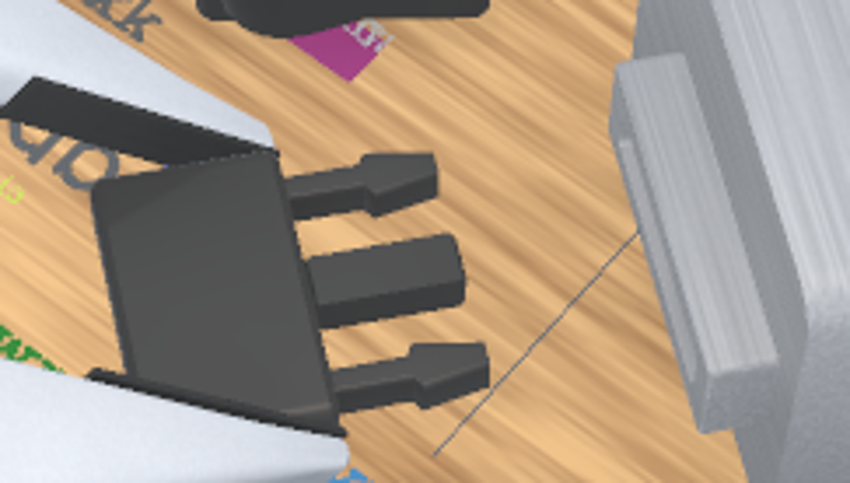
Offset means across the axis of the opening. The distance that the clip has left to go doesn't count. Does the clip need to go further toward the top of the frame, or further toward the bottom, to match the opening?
Further toward the bottom
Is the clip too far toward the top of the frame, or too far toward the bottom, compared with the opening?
Too far toward the top
